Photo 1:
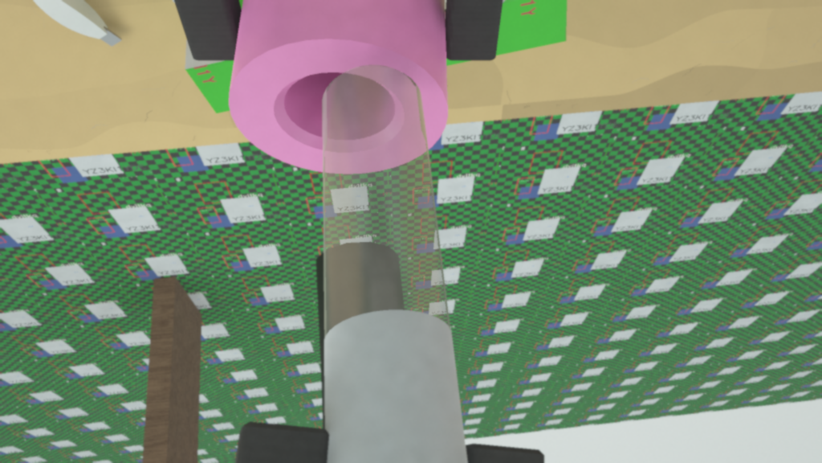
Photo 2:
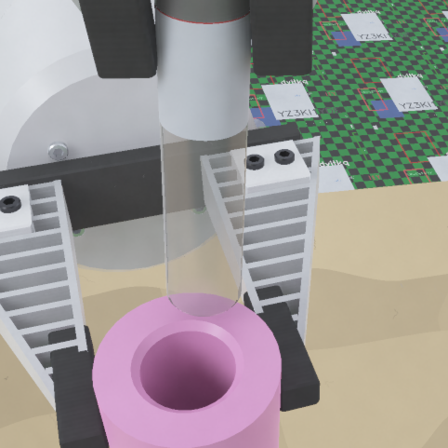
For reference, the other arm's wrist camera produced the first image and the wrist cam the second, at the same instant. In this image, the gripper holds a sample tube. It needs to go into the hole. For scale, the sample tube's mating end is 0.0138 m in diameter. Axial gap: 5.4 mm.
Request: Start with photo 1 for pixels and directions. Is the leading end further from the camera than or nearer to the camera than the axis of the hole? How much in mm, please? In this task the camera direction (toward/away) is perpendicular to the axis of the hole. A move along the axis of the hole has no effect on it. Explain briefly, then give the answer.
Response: Photo 1: leading end at [372, 99], hole at [339, 115]
Photo 2: leading end at [204, 293], hole at [187, 364]
Let g be the gap along the axis, d the offset away from photo 1's camera, and s the offset to the right in photo 1
s ≈ 4.6 mm
In photo 1 it looks -2.6 mm out along the axis: 0.8 g + 0.6 d - 0.02 s = -2.6
In photo 2 it looks 12.6 mm out along the axis: 0.58 g - 0.82 d + 0.01 s = 12.6
Solving: g = 5.5 mm, d = -11.5 mm
Answer: 11.5 mm nearer
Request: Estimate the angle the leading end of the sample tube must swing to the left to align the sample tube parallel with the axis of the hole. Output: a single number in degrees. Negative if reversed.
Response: -4
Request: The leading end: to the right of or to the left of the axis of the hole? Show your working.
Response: Leading end at [372, 99], hole at [339, 115]
Gap along the axis ≈ 5.4 mm
Pushed straight in, it lands at [373, 68]
Its miss has a component of 31.1 px to the right
Scale that way ≈ 6.72 px/mm
Offset = 31.1 / 6.72 = 4.6 mm
Answer: Right
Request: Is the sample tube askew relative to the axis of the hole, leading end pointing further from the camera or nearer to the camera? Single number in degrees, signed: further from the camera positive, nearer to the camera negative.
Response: 8
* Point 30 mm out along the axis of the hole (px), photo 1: [329, 293]
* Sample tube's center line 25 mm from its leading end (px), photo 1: [382, 248]
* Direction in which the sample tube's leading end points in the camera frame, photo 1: [-0.08, -0.82, 0.57]
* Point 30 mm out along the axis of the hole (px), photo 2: [174, 251]
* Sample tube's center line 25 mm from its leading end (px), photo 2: [204, 181]
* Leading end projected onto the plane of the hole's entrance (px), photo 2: [205, 312]
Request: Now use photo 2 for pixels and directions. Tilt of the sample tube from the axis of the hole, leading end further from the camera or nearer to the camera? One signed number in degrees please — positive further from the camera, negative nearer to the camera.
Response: -8
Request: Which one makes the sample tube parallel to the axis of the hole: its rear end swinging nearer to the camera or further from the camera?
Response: Nearer
